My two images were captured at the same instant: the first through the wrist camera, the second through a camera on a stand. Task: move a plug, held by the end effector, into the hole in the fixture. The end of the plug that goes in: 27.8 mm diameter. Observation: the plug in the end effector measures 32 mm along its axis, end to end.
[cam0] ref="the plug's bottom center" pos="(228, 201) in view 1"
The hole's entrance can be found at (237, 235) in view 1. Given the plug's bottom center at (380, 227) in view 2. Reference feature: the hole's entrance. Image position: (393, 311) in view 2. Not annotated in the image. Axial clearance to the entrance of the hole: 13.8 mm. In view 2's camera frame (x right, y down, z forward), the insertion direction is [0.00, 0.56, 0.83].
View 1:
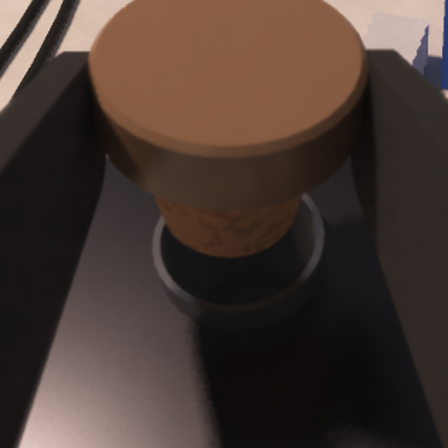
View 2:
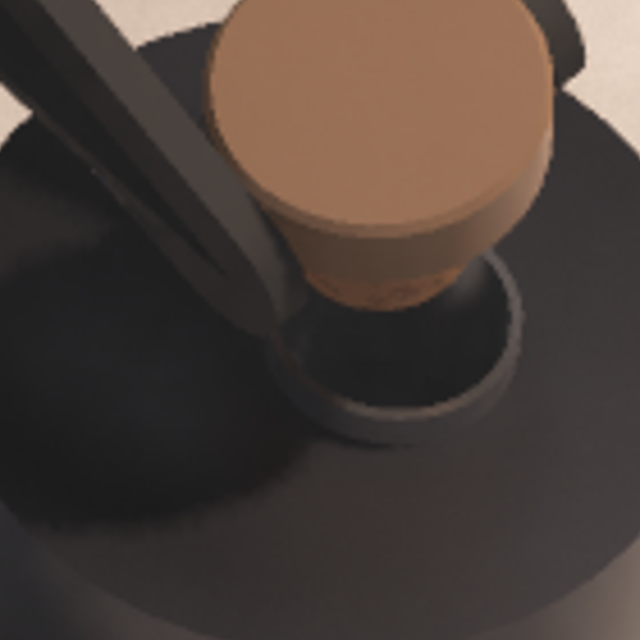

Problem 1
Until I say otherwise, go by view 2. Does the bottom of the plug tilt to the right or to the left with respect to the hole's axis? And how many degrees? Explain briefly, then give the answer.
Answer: Bottom at (380, 227)
30 mm back along its center line: (377, 91)
If it were straight, that would be at (400, 70)
The difference has a component of 20.1 px to the left
At about 9.03 px/mm, that's 20.1 / 9.03 = 2.2 mm
Its rear end leans asin(2.2 / 30) = 4° that way, so its bottom points to the right
Answer: Right, 4°
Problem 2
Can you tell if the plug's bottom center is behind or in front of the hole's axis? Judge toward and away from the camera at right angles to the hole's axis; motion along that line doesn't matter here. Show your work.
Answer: View 2: bottom at (380, 227), hole at (393, 311)
View 1: bottom at (228, 201), hole at (237, 235)
Let g be the gap along the axis, d the offset away from view 2's camera, and s the offset to the right in view 2
s ≈ -2.8 mm
In view 2 it looks 9.5 mm out along the axis: 0.57 g + 0.82 d = 9.5
In view 1 it looks 5.7 mm out along the axis: 0.61 g - 0.41 d + 0.68 s = 5.7
Solving: g = 13.8 mm, d = 2.0 mm
Answer: Behind
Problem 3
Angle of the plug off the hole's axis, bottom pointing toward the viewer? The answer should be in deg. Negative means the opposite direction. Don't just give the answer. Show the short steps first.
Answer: If it were straight, the plug would be seen about 36° from end-on
It's seen about 30° from end-on
Its rear end leans 36 - 30 = 6° toward the viewer, so its bottom points away from the viewer
Answer: -6
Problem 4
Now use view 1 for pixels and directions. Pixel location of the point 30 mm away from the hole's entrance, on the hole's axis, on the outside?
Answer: (212, 116)
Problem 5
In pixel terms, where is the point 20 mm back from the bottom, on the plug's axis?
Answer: (227, 113)
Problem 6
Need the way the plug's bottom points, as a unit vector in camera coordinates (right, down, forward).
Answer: [0.02, 0.77, 0.64]
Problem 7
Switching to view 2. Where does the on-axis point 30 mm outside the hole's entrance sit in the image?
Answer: (414, 162)
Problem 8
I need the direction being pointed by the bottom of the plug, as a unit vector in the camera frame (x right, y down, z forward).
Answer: [0.09, 0.48, 0.87]
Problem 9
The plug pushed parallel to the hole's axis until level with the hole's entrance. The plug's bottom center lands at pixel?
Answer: (371, 294)
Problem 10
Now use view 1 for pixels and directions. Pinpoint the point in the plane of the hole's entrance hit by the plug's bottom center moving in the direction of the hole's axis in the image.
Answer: (238, 251)
